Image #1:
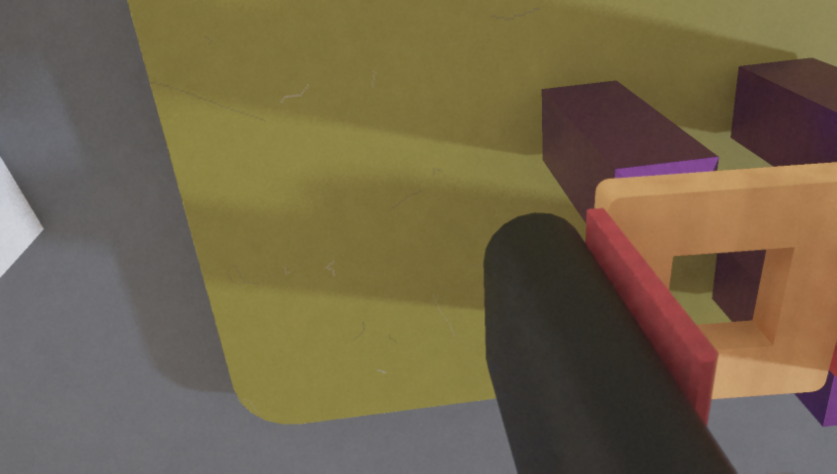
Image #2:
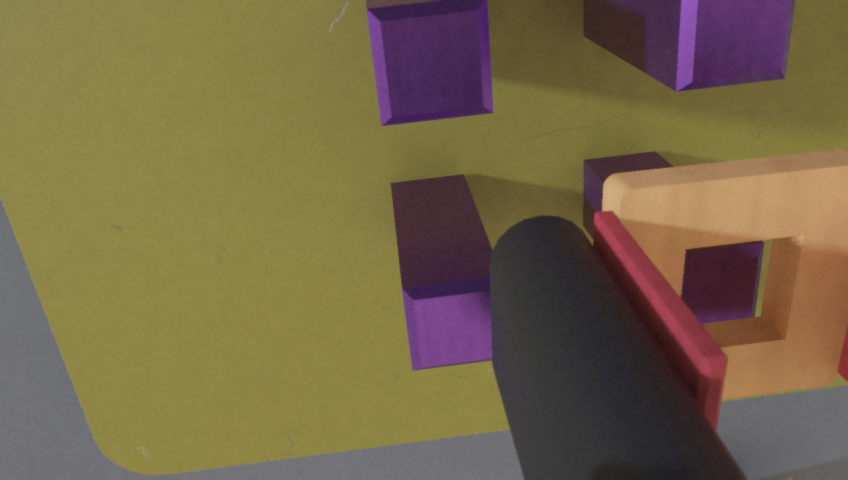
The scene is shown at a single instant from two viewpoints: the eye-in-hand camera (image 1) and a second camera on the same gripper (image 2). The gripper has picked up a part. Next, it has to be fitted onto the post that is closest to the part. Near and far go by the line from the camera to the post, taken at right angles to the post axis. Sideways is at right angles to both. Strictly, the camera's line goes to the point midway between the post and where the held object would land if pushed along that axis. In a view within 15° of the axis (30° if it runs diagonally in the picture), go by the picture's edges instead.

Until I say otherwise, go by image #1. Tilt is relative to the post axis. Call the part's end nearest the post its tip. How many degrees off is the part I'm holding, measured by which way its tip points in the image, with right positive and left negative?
3°

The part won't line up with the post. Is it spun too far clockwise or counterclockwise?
It's spun 2° too far clockwise.

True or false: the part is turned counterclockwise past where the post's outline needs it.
False

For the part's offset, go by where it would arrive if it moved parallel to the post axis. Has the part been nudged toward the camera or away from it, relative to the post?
Away from it

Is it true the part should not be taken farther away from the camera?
Yes

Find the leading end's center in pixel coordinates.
(706, 278)

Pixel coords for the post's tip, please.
(667, 215)

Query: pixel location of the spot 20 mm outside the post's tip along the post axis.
(766, 319)

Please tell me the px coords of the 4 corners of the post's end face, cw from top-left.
(628, 181), (712, 171), (704, 246), (625, 256)

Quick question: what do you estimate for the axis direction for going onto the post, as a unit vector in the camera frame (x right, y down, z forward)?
[-0.08, -0.45, 0.89]

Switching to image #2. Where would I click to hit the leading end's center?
(714, 274)

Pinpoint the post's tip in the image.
(715, 297)

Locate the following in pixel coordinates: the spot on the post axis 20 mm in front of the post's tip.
(819, 412)

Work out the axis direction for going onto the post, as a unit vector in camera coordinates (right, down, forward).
[-0.08, -0.43, 0.90]

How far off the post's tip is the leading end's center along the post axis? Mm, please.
4 mm

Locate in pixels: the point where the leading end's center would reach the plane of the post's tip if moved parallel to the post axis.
(695, 255)

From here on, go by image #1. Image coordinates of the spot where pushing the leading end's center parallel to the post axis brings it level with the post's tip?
(688, 258)
